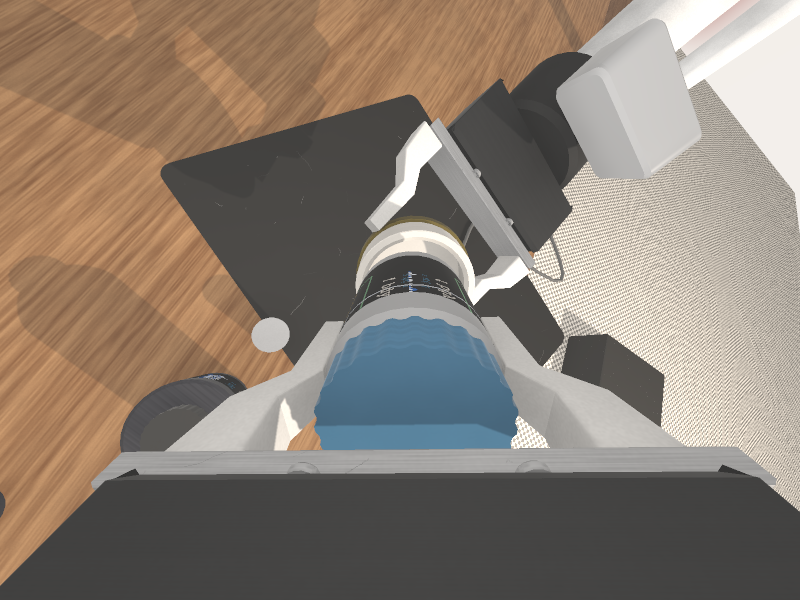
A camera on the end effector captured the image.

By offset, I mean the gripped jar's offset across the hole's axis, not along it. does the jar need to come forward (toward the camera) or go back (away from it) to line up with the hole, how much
back, 1 mm
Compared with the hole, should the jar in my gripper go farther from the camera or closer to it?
It should go farther from the camera.
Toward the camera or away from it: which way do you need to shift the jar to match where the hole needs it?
Away
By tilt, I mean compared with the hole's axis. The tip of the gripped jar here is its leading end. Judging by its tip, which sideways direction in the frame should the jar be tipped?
Left
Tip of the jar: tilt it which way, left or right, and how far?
2° to the left
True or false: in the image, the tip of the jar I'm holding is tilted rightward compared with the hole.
True
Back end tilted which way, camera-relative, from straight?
Toward the camera.
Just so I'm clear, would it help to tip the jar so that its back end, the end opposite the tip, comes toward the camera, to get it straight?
No
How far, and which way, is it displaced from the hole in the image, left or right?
3 mm left
